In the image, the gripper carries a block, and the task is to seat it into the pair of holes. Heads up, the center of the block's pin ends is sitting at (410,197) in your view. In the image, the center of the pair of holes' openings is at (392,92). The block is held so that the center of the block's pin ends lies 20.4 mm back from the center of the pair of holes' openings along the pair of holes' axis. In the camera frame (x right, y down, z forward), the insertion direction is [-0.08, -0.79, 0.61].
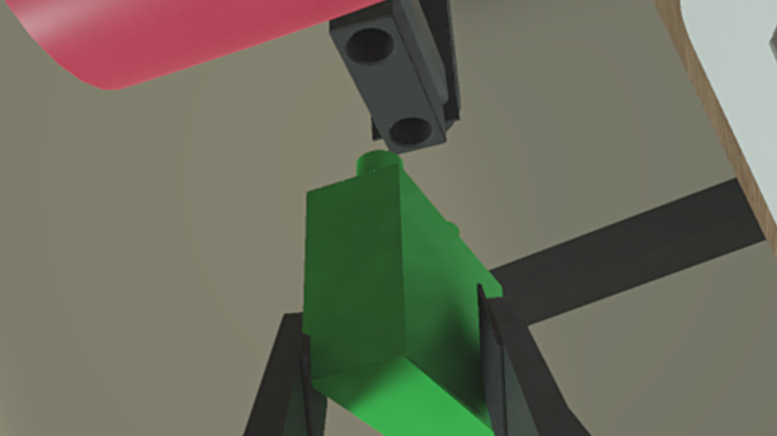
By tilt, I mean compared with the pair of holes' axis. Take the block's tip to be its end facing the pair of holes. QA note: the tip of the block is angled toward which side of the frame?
Right

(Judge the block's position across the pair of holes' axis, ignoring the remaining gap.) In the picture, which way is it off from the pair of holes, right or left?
right

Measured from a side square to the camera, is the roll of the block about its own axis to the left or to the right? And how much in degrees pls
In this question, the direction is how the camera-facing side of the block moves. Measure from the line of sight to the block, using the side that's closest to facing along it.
23 degrees left

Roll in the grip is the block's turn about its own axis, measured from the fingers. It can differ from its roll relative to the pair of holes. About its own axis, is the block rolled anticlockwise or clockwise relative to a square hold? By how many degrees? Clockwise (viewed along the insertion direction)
24 degrees anticlockwise

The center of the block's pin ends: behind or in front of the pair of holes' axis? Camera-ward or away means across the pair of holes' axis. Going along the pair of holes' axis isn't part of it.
Behind

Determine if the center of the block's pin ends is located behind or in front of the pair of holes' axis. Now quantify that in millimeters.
9.2 mm behind

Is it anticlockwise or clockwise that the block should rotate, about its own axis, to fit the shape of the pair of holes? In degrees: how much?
9 degrees clockwise

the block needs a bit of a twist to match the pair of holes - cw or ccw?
cw

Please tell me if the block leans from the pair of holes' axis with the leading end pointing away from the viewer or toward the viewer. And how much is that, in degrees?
2 degrees toward

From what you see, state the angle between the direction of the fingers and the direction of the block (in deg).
43

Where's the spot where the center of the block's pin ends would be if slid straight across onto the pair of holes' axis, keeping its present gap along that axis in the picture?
(398,170)

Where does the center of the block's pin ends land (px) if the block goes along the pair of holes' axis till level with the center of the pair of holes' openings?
(403,120)
